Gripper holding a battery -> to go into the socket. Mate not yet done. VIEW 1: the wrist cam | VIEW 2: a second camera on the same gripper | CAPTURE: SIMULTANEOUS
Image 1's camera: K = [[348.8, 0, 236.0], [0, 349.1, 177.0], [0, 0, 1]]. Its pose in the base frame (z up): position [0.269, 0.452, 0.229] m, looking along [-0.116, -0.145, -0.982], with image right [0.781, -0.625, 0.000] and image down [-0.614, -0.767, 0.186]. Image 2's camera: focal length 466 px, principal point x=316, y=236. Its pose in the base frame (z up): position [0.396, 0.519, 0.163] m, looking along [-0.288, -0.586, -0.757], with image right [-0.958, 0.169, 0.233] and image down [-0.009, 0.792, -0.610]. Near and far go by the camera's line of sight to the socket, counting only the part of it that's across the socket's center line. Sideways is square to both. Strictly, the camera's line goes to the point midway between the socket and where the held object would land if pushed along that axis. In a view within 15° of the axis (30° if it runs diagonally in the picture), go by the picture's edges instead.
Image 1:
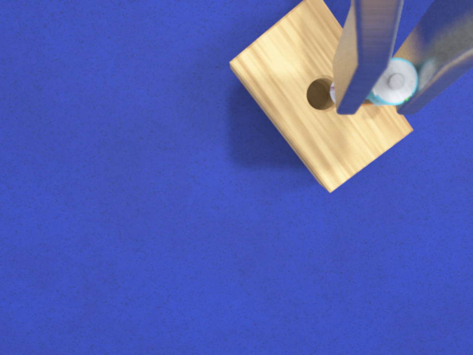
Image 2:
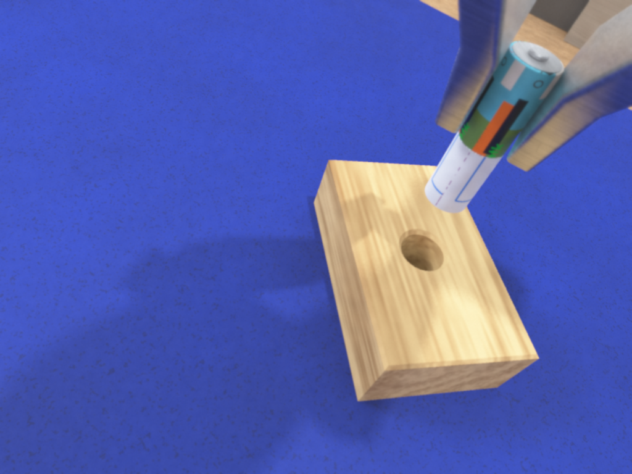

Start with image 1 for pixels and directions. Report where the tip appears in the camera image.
x=345, y=90
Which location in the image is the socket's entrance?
x=322, y=94
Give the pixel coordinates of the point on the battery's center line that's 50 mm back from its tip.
x=395, y=81
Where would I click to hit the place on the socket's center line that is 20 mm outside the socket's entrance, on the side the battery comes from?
x=333, y=92
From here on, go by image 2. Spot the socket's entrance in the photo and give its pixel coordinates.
x=424, y=249
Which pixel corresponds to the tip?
x=445, y=196
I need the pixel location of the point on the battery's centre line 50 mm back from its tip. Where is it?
x=537, y=56
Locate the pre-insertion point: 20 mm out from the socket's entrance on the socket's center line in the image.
x=448, y=214
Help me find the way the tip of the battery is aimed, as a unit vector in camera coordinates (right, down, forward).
[-0.23, 0.61, 0.76]
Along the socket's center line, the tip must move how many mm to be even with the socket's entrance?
25.6 mm
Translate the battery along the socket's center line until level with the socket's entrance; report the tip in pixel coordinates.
x=414, y=244
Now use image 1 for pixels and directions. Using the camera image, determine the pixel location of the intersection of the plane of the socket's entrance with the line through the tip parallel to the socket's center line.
x=330, y=93
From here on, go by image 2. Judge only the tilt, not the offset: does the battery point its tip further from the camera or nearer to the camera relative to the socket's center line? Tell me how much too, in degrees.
0.0 degrees
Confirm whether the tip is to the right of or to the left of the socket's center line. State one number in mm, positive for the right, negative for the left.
-4.0
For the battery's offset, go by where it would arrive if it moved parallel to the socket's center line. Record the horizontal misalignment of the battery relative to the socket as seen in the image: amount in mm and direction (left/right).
4.0 mm left
